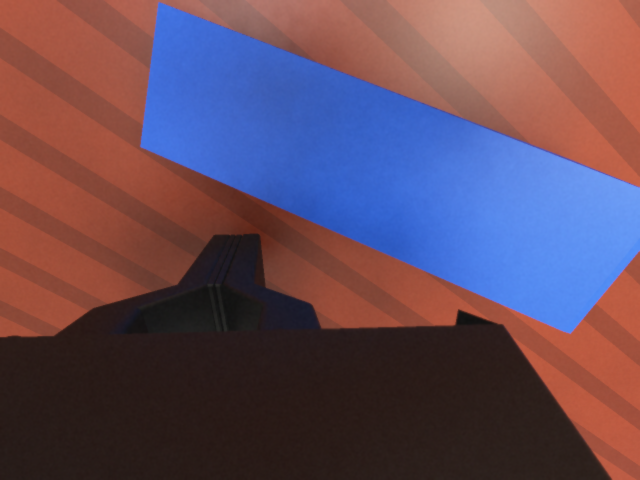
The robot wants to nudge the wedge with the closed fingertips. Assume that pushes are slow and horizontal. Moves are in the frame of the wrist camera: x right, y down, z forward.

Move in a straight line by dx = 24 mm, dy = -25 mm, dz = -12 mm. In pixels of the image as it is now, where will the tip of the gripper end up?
(326, 169)

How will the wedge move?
It slides, and turns clockwise by about 25° (seen from above).
